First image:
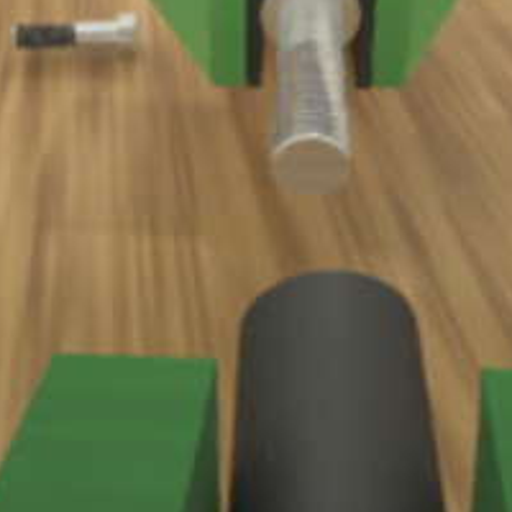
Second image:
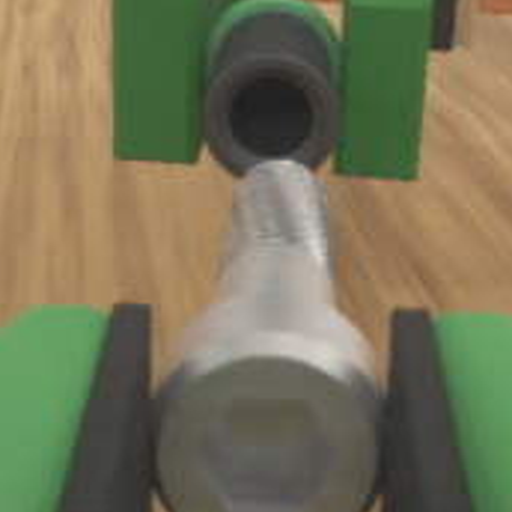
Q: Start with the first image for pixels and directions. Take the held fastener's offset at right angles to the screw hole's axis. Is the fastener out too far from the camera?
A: Yes
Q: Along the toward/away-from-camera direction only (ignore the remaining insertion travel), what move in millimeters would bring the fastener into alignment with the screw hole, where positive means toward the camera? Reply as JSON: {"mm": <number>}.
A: {"mm": 1}
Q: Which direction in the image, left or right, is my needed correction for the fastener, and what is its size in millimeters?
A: Right, 1 mm
